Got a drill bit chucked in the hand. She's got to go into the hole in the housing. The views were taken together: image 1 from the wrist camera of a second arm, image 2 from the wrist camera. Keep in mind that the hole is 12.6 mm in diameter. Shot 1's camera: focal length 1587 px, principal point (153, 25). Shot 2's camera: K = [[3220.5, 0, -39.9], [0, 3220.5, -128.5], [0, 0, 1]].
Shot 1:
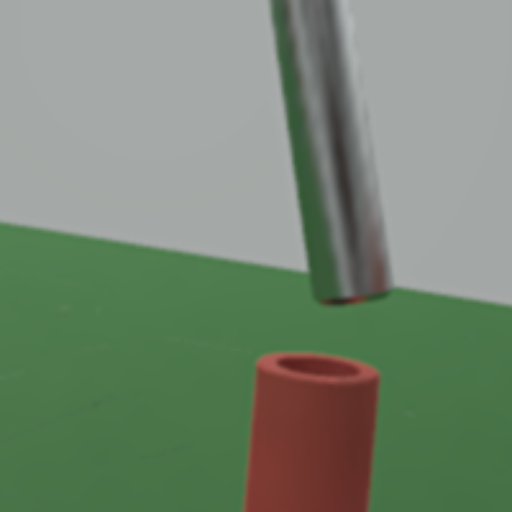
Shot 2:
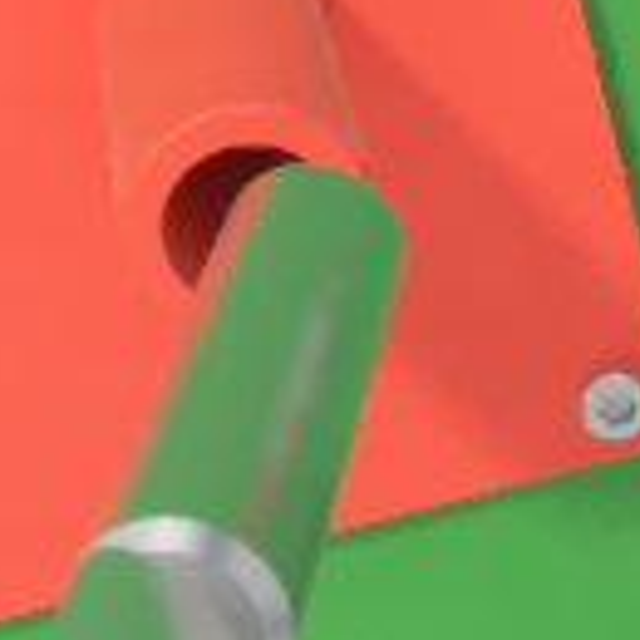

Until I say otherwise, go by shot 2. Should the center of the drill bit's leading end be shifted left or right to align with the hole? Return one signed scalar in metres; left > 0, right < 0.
+0.0042
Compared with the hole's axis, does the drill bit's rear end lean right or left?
Left
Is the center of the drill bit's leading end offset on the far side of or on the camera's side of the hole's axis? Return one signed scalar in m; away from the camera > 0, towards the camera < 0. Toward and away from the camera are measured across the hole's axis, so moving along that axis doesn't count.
-0.0025
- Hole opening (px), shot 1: (318, 366)
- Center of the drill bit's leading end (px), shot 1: (354, 301)
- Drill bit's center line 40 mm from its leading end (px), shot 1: (314, 35)
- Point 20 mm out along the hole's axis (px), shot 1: (330, 231)
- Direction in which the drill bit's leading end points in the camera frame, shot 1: [0.14, 0.99, -0.10]
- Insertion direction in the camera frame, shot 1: [-0.09, 1.00, 0.01]
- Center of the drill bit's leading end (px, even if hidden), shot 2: (317, 241)
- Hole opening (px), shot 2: (250, 227)
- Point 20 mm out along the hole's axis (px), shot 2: (277, 356)
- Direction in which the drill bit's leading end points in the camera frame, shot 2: [0.25, -0.30, 0.92]
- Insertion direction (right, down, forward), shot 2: [0.00, -0.31, 0.95]
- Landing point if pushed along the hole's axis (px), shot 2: (302, 182)
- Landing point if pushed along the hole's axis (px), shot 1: (348, 367)
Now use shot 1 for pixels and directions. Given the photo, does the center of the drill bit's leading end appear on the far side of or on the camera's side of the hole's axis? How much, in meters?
Far side, 0.0021 m
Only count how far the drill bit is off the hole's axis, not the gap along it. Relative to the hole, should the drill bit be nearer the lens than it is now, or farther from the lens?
Nearer
